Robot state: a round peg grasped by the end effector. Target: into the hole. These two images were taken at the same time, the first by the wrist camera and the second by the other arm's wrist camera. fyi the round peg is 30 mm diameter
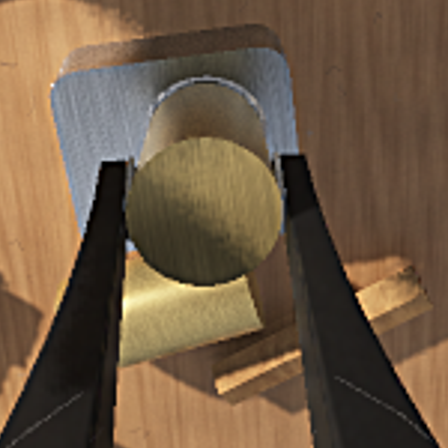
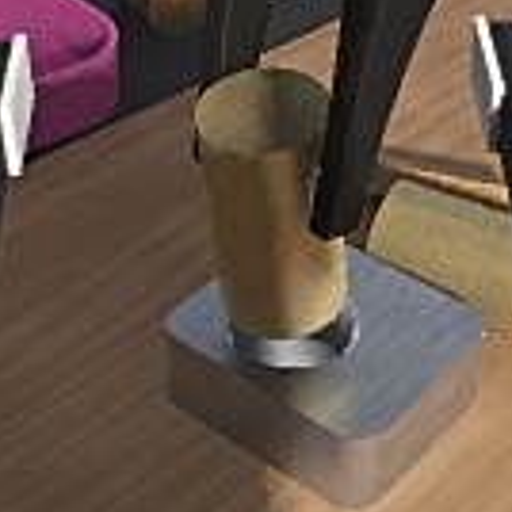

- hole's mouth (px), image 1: (205, 135)
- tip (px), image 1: (205, 140)
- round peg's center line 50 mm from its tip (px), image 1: (204, 204)
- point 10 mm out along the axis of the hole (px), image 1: (206, 151)
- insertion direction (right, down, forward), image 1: [-0.09, -0.37, 0.93]
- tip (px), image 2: (284, 291)
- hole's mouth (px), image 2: (292, 319)
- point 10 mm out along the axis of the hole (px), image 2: (293, 285)
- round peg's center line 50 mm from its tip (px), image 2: (265, 128)
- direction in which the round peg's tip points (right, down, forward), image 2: [0.06, 0.86, 0.51]
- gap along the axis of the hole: 10.2 mm
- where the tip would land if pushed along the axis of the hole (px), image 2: (282, 325)
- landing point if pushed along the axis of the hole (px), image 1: (205, 124)
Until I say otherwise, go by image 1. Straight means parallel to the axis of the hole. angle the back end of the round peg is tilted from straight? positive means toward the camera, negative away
+10.6°
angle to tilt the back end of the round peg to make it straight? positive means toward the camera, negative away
-10.6°
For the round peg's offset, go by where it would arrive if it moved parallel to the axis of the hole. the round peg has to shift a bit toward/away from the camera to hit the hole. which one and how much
away, 3.2 mm
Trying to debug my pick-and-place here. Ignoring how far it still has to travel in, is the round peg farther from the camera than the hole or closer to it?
Closer
